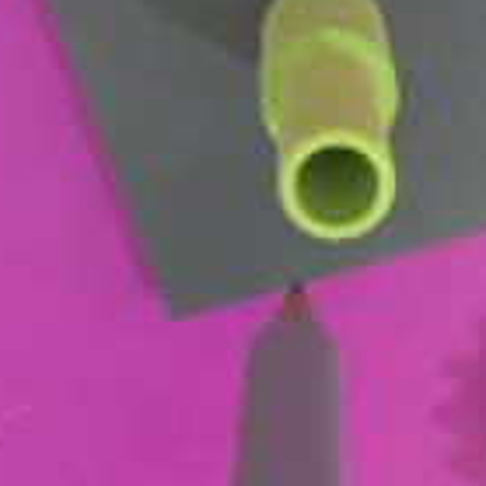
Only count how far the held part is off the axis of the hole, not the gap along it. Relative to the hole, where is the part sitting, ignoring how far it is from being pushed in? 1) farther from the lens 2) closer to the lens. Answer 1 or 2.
1
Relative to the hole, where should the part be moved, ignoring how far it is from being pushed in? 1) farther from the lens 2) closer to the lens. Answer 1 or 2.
2
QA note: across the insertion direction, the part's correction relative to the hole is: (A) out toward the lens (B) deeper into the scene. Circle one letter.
A
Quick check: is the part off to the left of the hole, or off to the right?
It's off to the left.
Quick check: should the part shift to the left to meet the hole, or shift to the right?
It should shift to the right.
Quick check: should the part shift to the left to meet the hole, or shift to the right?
It should shift to the right.
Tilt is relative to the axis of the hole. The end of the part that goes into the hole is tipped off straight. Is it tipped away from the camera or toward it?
away
